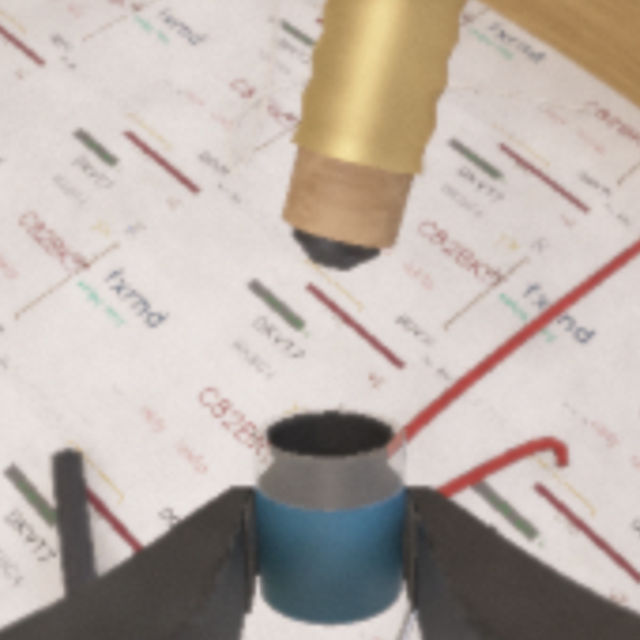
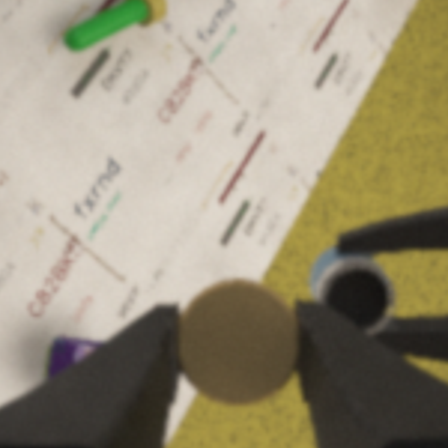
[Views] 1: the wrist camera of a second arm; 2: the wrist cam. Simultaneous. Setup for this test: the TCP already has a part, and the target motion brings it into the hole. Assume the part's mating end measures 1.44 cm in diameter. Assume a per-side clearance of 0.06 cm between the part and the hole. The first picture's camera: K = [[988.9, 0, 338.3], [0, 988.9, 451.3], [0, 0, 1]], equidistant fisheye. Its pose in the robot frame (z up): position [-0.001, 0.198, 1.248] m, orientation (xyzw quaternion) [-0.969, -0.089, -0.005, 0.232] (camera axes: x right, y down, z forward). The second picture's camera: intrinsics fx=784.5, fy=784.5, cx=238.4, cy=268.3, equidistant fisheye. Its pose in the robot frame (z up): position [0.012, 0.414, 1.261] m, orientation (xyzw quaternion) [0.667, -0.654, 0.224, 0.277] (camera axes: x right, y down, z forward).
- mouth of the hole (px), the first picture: [329, 432]
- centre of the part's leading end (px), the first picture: [330, 264]
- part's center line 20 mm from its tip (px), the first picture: [360, 141]
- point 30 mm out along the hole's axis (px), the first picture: [328, 206]
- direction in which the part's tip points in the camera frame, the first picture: [-0.24, 0.90, 0.37]
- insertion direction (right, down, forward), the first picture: [0.00, 0.93, 0.37]
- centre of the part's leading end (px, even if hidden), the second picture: [237, 325]
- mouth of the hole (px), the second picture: [357, 300]
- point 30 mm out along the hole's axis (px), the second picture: [378, 335]
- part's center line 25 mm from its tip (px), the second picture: [237, 331]
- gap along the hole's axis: 16.5 mm
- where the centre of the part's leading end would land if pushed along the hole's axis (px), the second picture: [237, 307]
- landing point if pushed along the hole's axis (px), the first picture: [330, 364]
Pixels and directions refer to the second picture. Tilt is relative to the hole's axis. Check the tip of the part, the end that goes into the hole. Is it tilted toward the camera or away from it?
Away from it
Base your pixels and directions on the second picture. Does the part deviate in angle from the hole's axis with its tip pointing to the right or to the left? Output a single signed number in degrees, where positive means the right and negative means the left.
-4
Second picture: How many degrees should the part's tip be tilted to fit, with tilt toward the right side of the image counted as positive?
4°
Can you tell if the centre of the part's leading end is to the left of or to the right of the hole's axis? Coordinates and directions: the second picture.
left
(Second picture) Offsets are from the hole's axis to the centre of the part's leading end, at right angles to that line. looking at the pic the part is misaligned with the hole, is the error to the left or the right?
to the left
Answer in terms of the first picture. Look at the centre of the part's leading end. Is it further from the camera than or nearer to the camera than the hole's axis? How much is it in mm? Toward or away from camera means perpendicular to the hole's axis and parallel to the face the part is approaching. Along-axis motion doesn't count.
30.9 mm further
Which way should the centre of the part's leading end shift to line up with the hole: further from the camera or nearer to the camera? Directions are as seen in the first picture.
nearer
